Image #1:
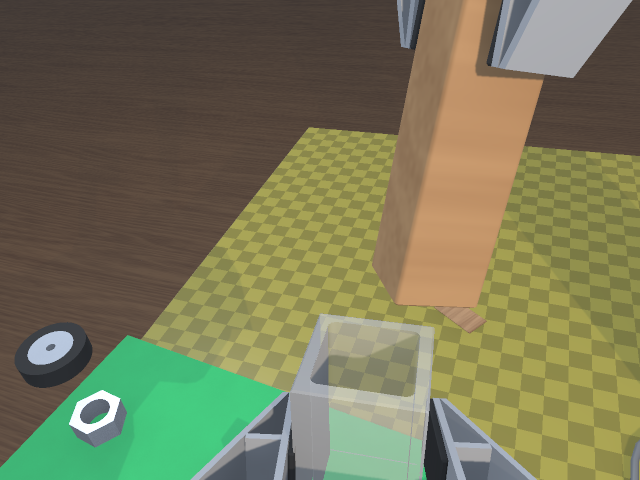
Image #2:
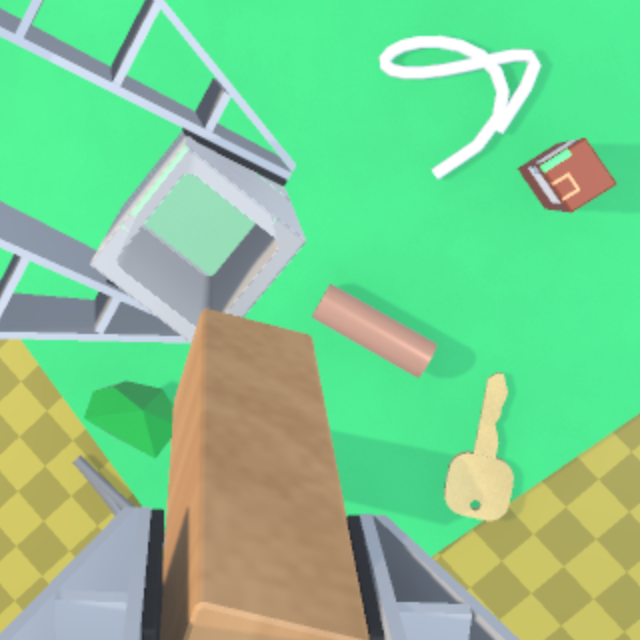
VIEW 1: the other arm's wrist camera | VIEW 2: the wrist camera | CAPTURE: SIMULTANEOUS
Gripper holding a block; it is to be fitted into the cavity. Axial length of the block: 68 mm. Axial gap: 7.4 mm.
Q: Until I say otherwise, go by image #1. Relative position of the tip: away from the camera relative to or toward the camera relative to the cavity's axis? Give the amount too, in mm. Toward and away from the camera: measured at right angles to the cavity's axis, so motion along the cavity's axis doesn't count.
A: Away, 16 mm
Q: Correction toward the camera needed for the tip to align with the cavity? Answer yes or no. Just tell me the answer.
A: Yes
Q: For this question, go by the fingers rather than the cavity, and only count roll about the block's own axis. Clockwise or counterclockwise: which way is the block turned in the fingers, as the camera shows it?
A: clockwise
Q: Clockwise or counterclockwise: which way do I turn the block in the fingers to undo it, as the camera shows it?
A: counterclockwise
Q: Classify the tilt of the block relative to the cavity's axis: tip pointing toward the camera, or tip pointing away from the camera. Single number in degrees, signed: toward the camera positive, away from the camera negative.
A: 6
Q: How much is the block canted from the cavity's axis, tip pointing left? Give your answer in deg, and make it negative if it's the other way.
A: 8
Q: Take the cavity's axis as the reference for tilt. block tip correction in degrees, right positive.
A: 8
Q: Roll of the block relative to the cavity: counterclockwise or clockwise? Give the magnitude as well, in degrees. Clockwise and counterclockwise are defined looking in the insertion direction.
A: Counterclockwise, 23 deg
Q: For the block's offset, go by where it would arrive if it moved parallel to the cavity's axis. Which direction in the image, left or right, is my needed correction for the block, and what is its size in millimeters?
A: Left, 10 mm
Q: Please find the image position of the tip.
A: (421, 286)
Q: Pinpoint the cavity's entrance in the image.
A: (367, 355)
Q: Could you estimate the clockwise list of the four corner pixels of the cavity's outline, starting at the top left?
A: (329, 321), (420, 332), (414, 398), (308, 382)
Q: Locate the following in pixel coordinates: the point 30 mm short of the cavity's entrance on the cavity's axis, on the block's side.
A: (372, 222)
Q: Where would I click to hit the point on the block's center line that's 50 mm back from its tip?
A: (480, 46)
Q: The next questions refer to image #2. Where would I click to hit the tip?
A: (242, 370)
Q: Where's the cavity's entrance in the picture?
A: (197, 253)
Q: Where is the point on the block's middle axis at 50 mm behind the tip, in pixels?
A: (253, 574)
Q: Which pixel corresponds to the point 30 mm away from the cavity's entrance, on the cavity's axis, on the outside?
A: (192, 297)
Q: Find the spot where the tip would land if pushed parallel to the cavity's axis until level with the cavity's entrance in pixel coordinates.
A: (241, 356)
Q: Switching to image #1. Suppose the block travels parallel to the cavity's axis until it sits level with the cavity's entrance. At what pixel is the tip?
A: (419, 313)
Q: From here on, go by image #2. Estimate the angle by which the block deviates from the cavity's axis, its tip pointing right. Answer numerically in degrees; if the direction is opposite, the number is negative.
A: -1
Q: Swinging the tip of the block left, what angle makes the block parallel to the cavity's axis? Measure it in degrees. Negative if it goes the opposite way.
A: -1
